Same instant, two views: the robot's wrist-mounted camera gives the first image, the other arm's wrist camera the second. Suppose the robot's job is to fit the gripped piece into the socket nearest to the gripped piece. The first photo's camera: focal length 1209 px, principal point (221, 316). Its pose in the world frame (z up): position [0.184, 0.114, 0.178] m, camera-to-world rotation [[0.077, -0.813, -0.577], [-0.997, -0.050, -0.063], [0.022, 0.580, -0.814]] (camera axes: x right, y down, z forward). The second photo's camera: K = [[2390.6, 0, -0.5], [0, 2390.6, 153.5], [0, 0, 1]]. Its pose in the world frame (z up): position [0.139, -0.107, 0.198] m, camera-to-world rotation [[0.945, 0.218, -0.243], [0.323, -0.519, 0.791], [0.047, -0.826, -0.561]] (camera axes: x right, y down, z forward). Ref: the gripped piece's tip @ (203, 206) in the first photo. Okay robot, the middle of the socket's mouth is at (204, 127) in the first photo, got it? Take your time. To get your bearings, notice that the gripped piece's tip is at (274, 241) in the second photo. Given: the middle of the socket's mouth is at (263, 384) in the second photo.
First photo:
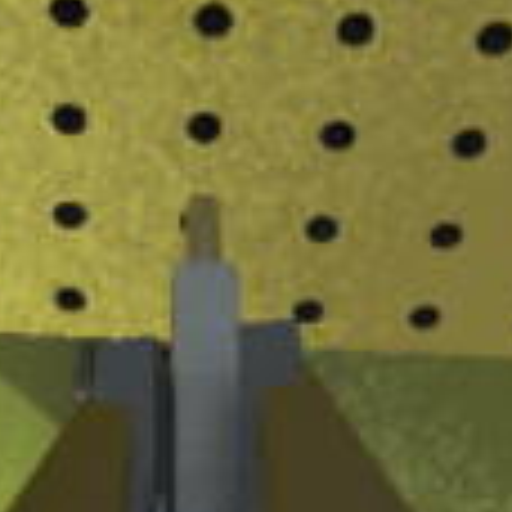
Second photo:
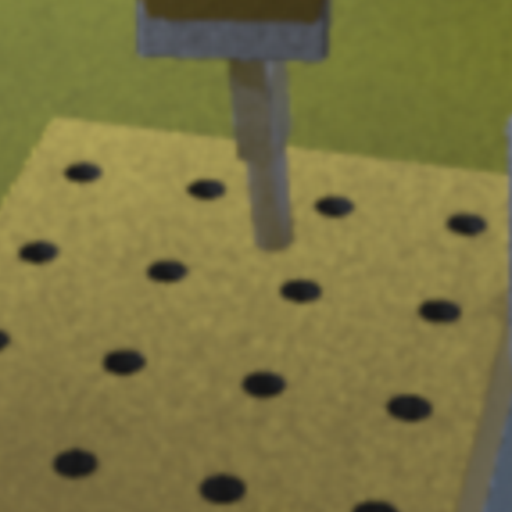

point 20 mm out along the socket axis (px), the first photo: (204, 213)
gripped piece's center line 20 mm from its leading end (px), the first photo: (205, 318)
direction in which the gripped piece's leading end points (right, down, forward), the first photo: [-0.03, -0.72, 0.69]
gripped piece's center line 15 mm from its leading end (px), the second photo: (263, 125)
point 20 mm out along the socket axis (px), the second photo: (264, 240)
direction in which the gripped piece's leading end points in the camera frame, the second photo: [0.14, 0.84, 0.52]
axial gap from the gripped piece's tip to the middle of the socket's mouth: 19.9 mm
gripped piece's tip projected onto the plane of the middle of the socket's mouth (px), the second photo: (273, 384)
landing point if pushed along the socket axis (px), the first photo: (202, 121)
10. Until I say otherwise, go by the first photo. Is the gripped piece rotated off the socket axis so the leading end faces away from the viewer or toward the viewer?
toward
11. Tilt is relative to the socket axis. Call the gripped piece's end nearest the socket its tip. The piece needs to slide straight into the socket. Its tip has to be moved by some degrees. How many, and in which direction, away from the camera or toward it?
5 degrees, away from the camera.
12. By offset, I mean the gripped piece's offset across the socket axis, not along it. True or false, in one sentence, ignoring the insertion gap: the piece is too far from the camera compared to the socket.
False, it is not too far from the camera.
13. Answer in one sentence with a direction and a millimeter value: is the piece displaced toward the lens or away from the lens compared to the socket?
It is displaced 1.1 mm toward the lens.
